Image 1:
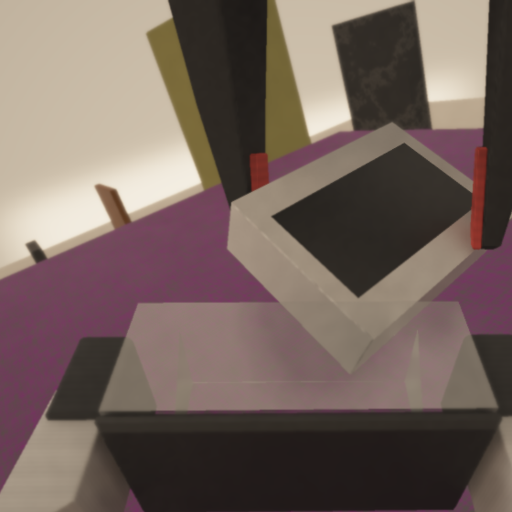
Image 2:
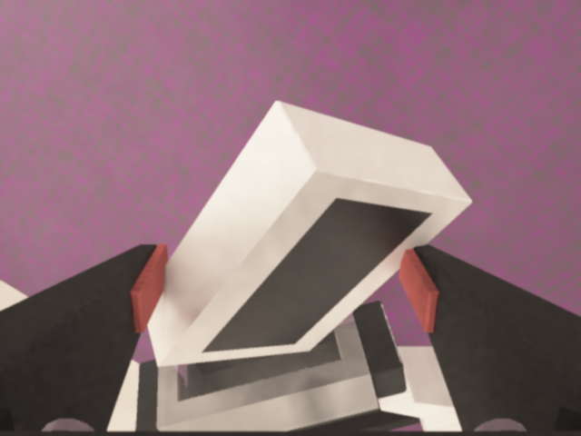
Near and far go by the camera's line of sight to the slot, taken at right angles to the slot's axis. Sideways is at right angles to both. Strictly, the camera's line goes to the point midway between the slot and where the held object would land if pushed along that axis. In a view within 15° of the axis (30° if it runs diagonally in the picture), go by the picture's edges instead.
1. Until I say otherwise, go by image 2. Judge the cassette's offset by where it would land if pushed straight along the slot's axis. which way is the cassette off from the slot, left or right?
left
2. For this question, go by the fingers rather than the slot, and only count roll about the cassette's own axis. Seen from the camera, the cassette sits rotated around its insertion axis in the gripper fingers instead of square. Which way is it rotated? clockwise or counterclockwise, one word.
counterclockwise
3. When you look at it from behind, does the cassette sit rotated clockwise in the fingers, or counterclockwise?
counterclockwise
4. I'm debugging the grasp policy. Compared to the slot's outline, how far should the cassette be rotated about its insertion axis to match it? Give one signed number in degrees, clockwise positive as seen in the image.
15°
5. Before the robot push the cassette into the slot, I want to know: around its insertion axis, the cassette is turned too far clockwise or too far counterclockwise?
Too far counterclockwise
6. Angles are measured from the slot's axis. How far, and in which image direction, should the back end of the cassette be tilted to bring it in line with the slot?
42° to the left
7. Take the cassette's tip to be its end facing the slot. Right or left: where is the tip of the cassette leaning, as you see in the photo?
left
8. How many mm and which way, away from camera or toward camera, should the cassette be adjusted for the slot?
1.5 mm away from the camera.
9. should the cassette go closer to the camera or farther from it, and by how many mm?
farther from the camera, 1.5 mm
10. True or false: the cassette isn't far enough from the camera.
True
